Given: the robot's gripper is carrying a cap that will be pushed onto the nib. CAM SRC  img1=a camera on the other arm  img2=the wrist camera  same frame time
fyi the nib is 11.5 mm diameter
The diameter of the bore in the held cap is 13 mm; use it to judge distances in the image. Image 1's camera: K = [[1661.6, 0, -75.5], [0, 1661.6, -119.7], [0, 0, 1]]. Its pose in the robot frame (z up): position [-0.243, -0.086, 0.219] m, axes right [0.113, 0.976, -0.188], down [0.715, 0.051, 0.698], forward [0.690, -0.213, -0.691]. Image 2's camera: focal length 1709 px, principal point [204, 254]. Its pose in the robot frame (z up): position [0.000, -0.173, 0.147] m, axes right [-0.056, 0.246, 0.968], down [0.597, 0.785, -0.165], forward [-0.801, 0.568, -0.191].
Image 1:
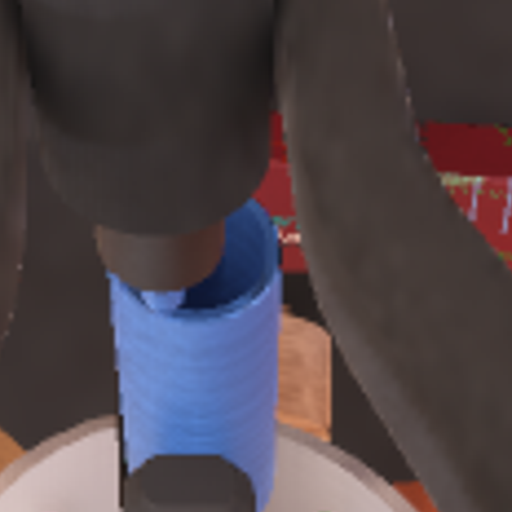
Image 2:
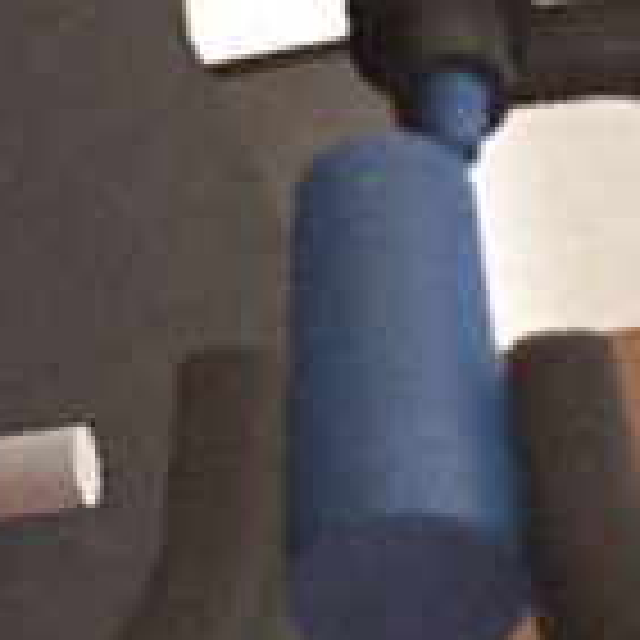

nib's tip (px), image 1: [163, 294]
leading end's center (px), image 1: [193, 246]
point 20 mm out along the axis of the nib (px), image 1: [170, 416]
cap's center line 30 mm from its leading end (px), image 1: [198, 414]
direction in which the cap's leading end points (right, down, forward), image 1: [-0.13, -0.72, -0.68]
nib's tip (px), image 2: [461, 155]
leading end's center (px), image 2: [384, 207]
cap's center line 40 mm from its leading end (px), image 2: [406, 578]
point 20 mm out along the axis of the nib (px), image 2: [487, 310]
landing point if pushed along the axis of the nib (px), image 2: [382, 190]
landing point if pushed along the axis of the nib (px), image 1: [192, 229]
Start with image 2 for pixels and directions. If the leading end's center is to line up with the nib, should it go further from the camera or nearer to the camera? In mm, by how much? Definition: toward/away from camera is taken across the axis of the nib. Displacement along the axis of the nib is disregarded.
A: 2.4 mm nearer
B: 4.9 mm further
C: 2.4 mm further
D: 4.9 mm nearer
A
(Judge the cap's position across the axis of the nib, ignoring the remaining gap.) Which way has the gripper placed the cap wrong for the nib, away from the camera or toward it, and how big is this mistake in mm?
Away from the camera, 2.4 mm.
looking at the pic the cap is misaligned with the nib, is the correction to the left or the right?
to the right
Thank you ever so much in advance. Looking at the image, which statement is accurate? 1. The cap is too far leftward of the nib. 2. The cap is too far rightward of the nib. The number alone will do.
1
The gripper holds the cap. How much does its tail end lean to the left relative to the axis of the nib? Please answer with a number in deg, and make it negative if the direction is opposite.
1
